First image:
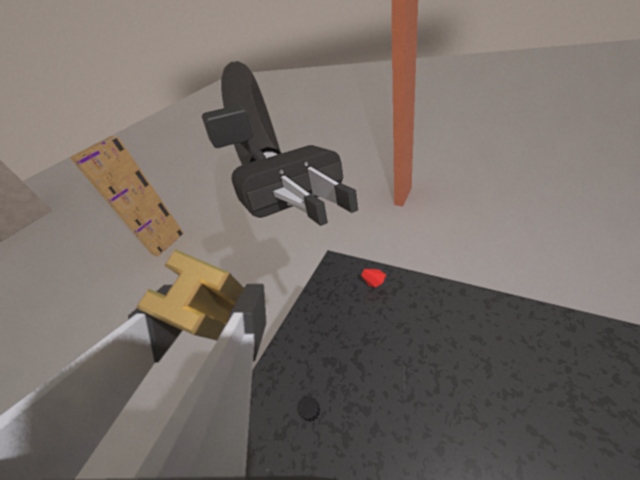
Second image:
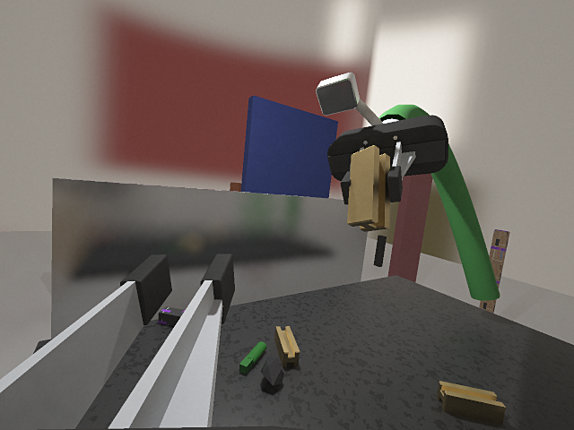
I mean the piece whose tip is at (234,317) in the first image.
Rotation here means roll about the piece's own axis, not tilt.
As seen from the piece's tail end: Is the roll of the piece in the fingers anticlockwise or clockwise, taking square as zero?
Clockwise
